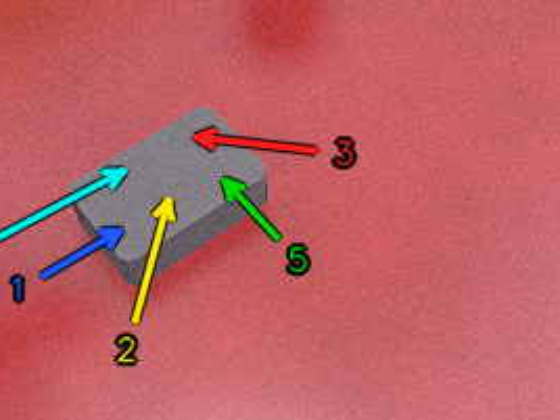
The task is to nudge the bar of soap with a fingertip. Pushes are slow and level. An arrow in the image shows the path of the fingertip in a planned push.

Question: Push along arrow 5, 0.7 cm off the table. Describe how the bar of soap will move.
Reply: It slides, and turns counterclockwise by about 35° (seen from above).
